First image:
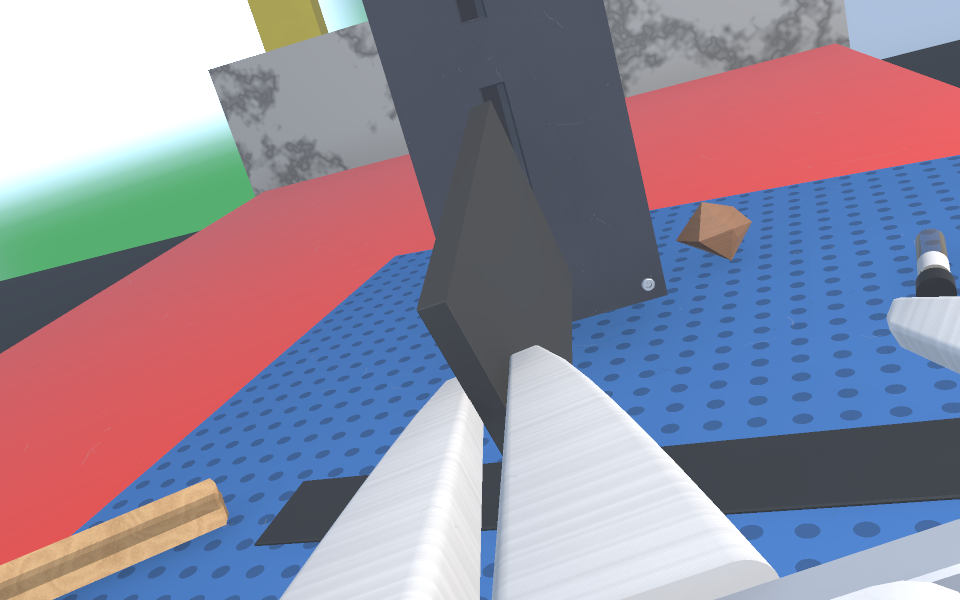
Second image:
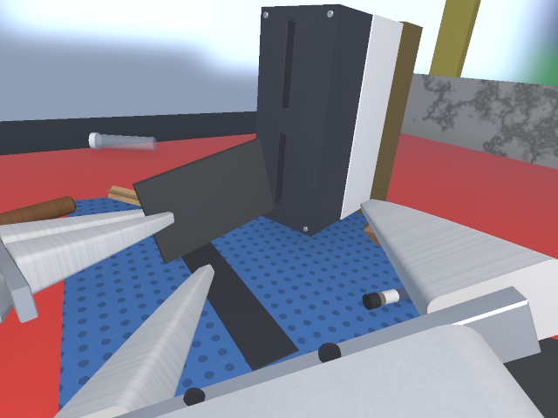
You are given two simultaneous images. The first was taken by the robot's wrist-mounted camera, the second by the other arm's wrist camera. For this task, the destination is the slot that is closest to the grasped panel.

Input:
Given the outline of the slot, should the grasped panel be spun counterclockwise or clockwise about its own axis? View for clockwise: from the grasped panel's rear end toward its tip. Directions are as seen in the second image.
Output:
clockwise
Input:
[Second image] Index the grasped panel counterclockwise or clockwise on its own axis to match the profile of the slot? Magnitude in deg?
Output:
9 degrees clockwise
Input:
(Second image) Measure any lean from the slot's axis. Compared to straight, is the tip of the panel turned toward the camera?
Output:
Yes
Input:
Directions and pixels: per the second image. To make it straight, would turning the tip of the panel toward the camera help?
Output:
No
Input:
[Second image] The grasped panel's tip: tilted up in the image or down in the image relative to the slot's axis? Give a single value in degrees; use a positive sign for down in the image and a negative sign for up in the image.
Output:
-6
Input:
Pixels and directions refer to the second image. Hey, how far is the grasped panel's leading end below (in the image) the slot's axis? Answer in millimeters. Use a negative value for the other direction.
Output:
0.0
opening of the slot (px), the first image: (518, 185)
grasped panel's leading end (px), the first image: (524, 196)
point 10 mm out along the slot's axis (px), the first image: (521, 191)
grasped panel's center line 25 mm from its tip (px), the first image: (519, 240)
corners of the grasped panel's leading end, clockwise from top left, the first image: (471, 107), (490, 99), (572, 275), (554, 281)
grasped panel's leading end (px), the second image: (265, 175)
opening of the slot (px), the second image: (280, 170)
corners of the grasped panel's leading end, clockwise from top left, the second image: (255, 138), (259, 138), (274, 208), (270, 207)
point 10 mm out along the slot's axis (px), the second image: (272, 173)
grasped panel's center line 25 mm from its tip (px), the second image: (239, 186)
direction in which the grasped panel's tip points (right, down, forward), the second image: [0.78, -0.40, 0.48]
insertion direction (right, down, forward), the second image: [0.64, -0.27, 0.72]
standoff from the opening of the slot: 18.1 mm
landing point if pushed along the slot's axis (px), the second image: (280, 170)
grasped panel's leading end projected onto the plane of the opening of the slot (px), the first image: (518, 185)
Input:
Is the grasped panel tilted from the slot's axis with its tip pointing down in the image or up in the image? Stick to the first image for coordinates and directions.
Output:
up
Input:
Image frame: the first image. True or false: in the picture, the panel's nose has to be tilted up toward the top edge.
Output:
False
